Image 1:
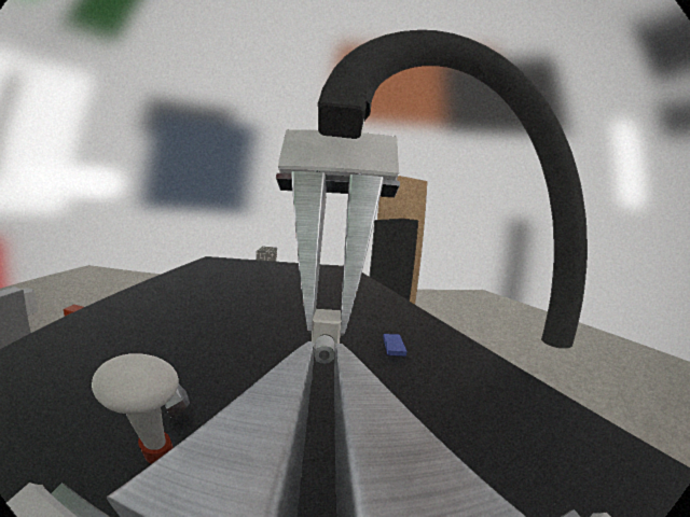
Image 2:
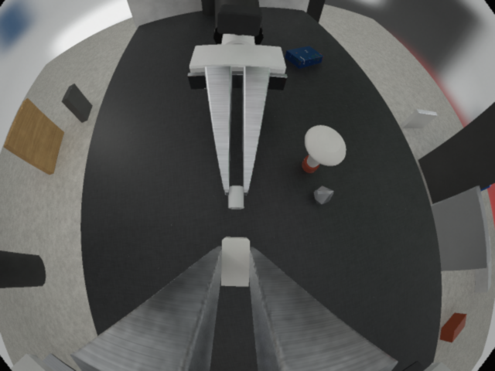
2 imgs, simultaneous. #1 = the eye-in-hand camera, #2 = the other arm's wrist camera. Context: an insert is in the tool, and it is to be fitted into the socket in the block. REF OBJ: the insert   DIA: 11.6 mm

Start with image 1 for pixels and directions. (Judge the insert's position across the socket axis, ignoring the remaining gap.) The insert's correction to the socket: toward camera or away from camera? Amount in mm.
Away from camera, 7 mm.
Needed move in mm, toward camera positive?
-7 mm
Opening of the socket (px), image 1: (325, 342)
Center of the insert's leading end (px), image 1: (324, 344)
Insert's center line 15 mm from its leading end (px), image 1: (324, 354)
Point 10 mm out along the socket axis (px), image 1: (325, 347)
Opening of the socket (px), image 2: (235, 237)
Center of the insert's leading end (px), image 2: (236, 208)
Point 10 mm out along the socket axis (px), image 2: (236, 225)
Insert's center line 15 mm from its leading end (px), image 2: (236, 189)
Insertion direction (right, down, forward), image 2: [-0.02, 0.97, -0.26]
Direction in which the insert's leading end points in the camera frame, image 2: [0.01, 0.96, -0.29]
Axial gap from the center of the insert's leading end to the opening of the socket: 23 mm
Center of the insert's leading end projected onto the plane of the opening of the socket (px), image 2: (235, 238)
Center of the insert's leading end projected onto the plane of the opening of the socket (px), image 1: (326, 332)
